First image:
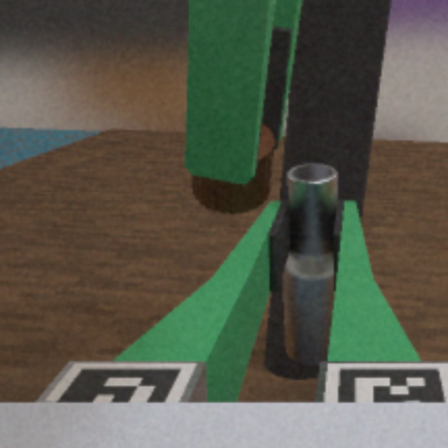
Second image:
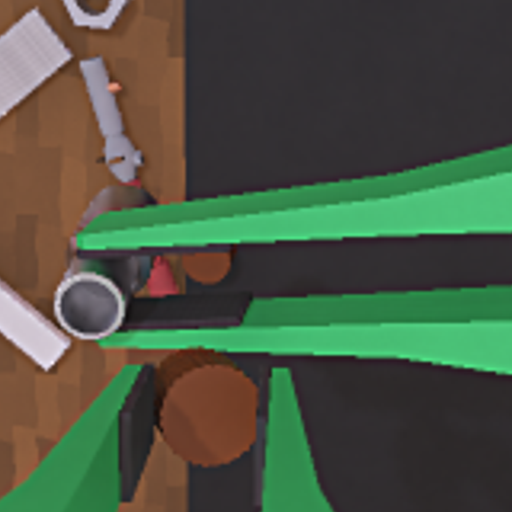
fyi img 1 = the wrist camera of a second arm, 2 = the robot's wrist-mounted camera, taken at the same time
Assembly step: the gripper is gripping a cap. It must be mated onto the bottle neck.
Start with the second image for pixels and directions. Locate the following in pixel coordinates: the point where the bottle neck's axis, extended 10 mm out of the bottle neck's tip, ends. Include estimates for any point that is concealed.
(79, 329)
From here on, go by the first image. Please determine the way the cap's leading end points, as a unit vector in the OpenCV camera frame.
[-0.15, 0.79, 0.60]
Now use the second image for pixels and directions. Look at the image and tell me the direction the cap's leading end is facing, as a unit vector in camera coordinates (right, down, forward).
[-0.27, -0.20, 0.94]
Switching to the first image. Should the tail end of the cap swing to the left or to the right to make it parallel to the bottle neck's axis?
left
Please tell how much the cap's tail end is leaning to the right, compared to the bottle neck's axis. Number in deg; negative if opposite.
+6
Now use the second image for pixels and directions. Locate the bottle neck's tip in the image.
(89, 307)
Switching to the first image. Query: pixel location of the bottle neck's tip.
(312, 172)
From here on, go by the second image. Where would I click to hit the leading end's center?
(195, 394)
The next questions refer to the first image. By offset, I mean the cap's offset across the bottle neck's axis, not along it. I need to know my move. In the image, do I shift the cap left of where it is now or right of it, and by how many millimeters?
Right of it, 19 mm
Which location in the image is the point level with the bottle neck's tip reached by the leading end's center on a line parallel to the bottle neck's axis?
(232, 199)
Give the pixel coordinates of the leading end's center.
(231, 188)
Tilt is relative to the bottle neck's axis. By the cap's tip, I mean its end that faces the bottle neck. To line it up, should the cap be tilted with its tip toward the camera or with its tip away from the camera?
Tilt it 17° with its tip toward the camera.
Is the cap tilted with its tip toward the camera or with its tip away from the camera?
It's tilted 17° with its tip away from the camera.
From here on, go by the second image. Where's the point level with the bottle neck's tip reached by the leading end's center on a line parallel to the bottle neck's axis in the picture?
(196, 387)
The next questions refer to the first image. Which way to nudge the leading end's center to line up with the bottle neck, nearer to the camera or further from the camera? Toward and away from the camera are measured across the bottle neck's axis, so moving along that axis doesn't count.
further
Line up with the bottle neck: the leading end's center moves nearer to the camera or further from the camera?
further
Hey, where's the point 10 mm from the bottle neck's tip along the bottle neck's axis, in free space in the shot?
(311, 134)
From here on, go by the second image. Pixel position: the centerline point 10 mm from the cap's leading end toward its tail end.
(207, 409)
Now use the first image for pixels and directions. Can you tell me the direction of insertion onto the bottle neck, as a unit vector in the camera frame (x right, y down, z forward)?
[0.00, 0.94, 0.35]
